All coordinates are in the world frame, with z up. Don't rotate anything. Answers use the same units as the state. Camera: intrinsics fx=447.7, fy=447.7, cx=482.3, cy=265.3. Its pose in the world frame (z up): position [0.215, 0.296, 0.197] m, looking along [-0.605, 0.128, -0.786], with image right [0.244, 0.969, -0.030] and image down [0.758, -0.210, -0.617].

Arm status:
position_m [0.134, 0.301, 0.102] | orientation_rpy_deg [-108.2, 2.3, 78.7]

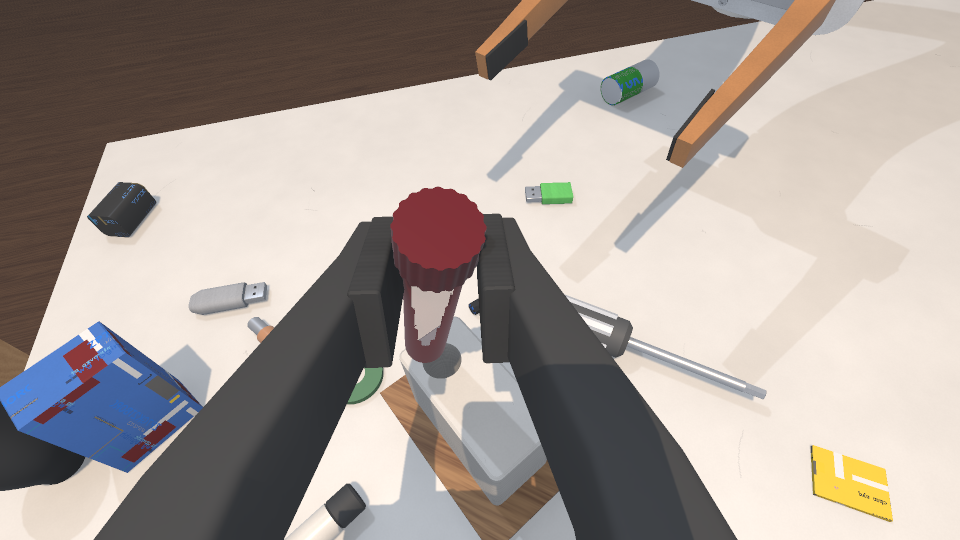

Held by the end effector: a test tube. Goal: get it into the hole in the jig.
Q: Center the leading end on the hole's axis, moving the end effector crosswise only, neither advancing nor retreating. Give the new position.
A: [0.135, 0.306, 0.102]
